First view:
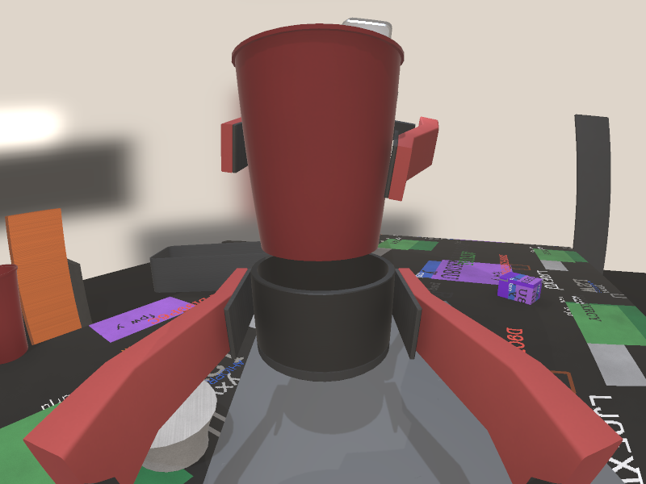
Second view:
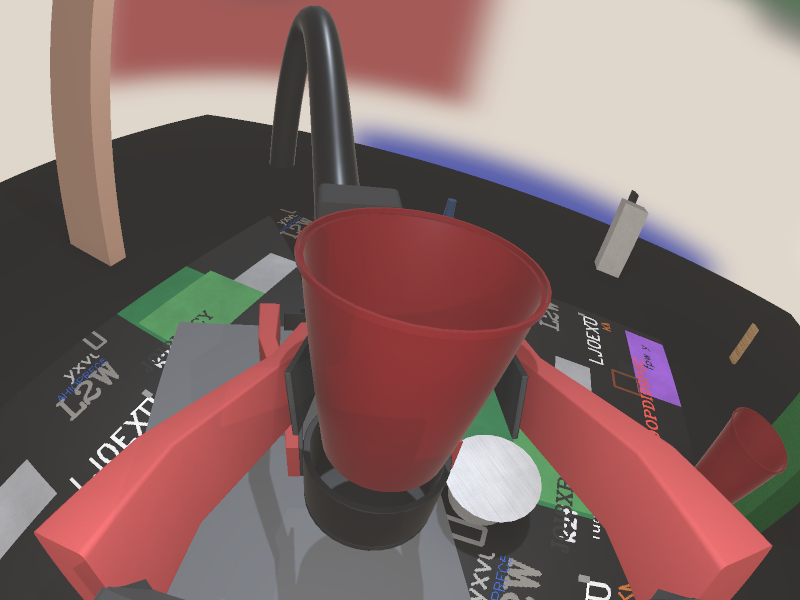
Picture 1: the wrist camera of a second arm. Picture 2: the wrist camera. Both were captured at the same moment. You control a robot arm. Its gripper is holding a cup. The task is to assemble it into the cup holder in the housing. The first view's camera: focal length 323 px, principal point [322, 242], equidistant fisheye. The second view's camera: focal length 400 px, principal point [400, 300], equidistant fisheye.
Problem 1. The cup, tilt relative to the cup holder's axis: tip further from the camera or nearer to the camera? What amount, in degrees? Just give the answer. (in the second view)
0.1° further
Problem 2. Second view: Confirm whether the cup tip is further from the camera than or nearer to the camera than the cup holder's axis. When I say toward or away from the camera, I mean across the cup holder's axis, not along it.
nearer
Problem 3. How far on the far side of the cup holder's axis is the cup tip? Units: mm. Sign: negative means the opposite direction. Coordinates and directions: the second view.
-2
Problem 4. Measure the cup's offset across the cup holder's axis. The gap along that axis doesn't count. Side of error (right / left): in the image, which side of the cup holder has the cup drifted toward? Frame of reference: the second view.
Right
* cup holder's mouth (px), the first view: [322, 265]
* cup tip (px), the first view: [319, 244]
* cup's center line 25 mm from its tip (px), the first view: [319, 190]
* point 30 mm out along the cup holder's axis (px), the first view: [322, 201]
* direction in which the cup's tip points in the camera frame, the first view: [0.01, 0.97, 0.24]
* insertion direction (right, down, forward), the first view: [0.01, 0.97, 0.24]
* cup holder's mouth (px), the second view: [378, 447]
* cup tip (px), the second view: [385, 438]
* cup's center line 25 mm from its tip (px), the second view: [394, 398]
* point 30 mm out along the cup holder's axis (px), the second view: [388, 403]
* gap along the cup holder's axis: 10 mm
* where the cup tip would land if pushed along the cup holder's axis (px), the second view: [382, 451]
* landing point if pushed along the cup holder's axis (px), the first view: [320, 264]
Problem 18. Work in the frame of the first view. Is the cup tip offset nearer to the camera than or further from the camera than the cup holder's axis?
further
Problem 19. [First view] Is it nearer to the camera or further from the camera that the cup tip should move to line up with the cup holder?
nearer
